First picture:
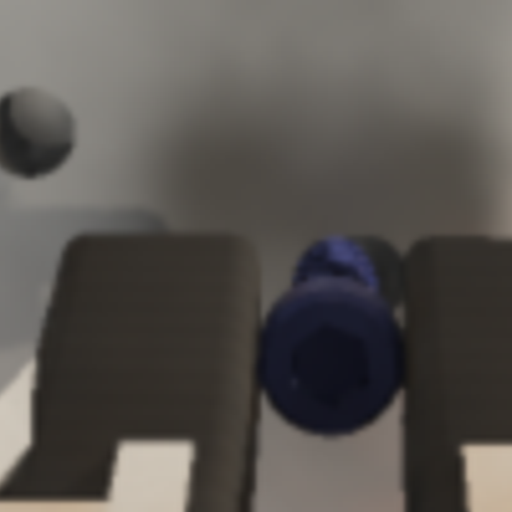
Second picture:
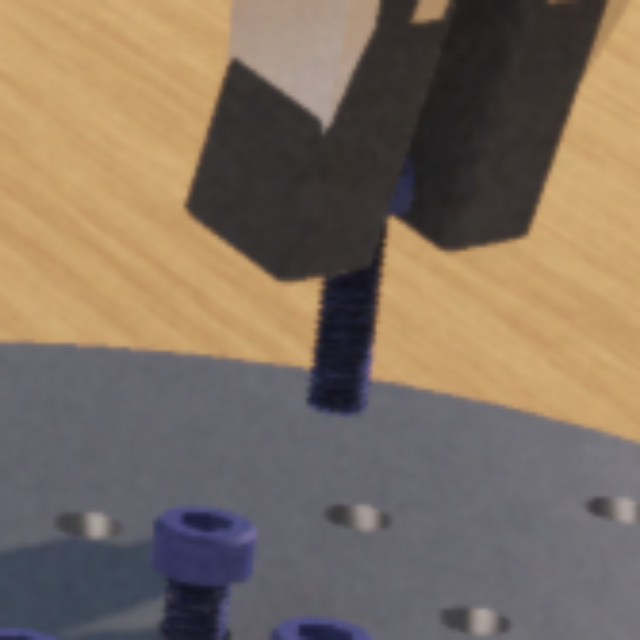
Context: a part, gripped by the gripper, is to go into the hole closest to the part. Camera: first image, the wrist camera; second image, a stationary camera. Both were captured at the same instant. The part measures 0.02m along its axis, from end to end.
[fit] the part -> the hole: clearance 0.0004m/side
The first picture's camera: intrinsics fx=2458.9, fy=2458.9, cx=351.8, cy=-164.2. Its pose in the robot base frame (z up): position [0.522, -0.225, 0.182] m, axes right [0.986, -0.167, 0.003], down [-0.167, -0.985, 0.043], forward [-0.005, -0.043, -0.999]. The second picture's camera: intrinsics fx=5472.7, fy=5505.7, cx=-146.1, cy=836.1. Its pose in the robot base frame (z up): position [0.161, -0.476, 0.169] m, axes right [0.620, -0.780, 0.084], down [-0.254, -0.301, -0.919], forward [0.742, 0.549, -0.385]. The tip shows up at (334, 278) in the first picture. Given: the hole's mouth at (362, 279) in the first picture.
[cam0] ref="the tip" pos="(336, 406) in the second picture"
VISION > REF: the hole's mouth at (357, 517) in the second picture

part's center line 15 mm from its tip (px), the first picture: (331, 340)
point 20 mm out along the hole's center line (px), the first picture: (365, 360)
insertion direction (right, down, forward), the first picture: [0.00, -0.04, 1.00]
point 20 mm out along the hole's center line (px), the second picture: (387, 276)
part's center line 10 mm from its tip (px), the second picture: (351, 285)
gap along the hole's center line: 9 mm
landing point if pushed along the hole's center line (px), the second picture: (323, 512)
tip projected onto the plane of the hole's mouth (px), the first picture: (334, 246)
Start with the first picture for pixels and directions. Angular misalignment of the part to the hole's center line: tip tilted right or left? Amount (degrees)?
0 degrees
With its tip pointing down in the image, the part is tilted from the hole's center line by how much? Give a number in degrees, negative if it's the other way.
0
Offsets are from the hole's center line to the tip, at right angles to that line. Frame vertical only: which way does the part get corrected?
Toward the bottom
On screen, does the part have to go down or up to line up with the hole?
Down
